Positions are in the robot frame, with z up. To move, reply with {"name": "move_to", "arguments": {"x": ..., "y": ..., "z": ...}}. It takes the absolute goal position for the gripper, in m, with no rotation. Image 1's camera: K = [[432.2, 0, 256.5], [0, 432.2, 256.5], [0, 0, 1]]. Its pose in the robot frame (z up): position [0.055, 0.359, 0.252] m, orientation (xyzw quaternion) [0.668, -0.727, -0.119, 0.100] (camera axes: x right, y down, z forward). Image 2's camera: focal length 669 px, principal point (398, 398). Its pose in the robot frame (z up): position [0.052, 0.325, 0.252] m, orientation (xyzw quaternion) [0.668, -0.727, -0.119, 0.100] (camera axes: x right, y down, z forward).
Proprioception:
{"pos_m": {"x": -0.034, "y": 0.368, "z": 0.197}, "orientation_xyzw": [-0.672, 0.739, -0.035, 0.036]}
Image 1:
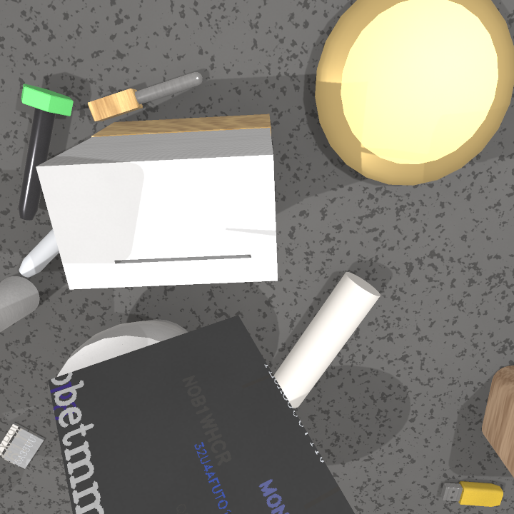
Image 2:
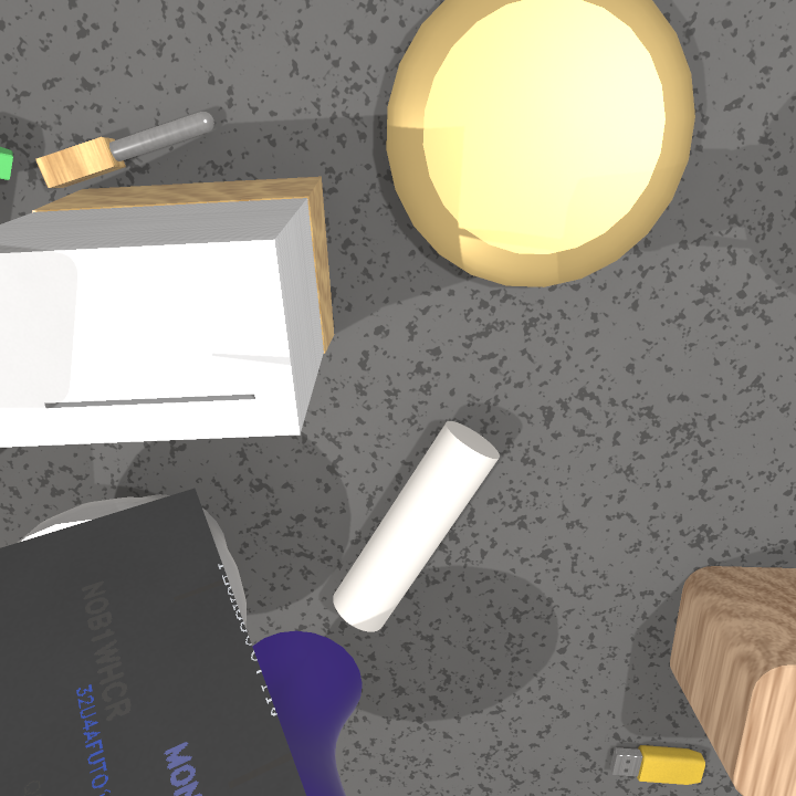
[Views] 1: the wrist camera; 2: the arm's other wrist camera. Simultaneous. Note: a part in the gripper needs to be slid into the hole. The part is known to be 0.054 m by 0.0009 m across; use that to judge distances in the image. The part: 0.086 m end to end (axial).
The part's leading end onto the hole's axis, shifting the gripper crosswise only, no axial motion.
{"name": "move_to", "arguments": {"x": -0.034, "y": 0.368, "z": 0.197}}

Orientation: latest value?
[-0.672, 0.739, -0.035, 0.036]
